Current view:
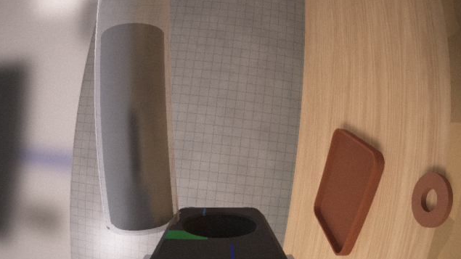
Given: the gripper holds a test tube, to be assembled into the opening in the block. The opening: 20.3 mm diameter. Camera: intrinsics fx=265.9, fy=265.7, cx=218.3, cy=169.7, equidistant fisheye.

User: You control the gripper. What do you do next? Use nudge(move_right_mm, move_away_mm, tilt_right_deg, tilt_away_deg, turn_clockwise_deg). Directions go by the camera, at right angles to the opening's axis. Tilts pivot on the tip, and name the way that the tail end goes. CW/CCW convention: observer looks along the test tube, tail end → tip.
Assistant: nudge(20.4, 2.7, 3, -2, 0)

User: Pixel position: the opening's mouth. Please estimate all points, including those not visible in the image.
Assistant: (219, 223)

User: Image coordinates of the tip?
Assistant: (142, 224)

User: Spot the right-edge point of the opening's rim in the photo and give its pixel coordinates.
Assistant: (255, 221)

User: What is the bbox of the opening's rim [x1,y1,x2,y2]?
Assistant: [182, 212, 256, 237]

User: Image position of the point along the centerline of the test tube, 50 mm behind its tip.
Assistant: (132, 32)

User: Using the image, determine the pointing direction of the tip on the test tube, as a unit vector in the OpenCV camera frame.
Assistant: [0.05, 0.99, 0.11]

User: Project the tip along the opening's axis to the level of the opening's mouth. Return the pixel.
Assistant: (143, 228)

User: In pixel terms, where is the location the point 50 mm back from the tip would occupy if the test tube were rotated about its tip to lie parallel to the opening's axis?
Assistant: (141, 29)
